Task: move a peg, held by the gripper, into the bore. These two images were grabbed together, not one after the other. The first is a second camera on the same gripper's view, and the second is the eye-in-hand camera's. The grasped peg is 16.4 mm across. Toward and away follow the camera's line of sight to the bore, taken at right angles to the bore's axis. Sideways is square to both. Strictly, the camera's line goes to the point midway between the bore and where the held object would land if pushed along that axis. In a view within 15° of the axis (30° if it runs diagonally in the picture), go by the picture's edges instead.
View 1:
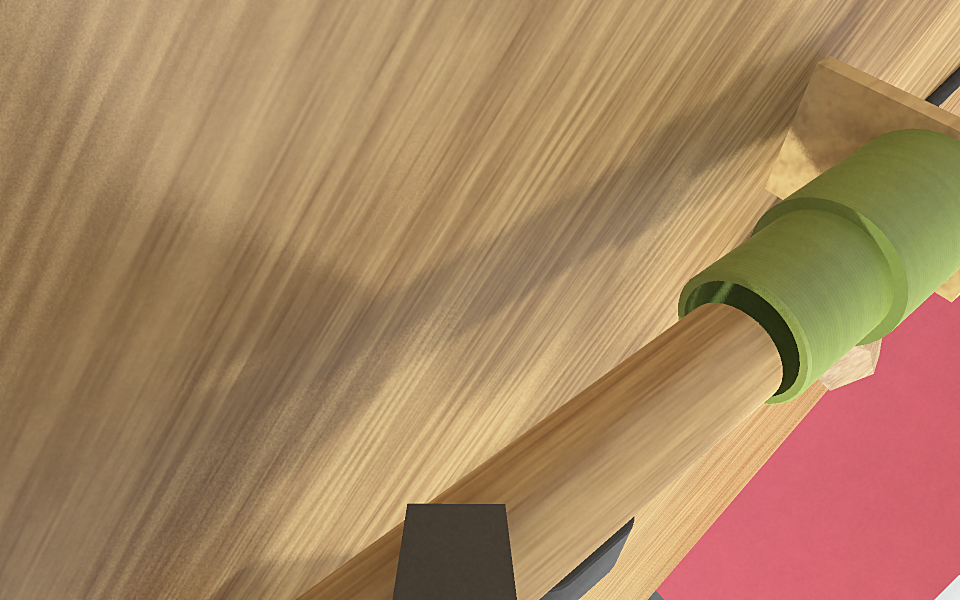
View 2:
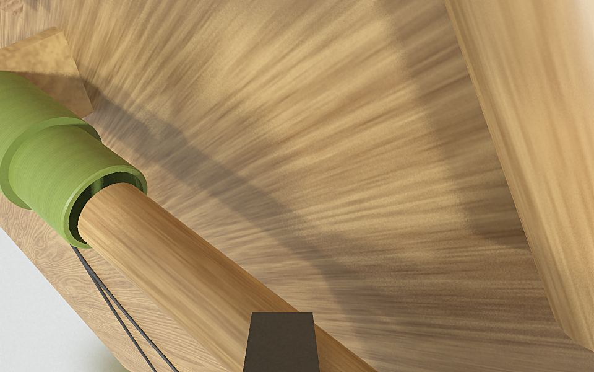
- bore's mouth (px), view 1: (738, 339)
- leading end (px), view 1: (740, 345)
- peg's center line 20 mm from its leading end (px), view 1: (650, 416)
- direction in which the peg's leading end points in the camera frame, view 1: [0.77, -0.46, 0.44]
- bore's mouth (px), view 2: (108, 208)
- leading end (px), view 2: (105, 209)
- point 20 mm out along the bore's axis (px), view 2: (164, 254)
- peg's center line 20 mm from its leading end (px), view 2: (161, 255)
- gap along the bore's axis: 0.2 mm
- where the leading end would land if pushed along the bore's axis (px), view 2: (105, 208)
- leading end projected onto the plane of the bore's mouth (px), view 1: (740, 344)
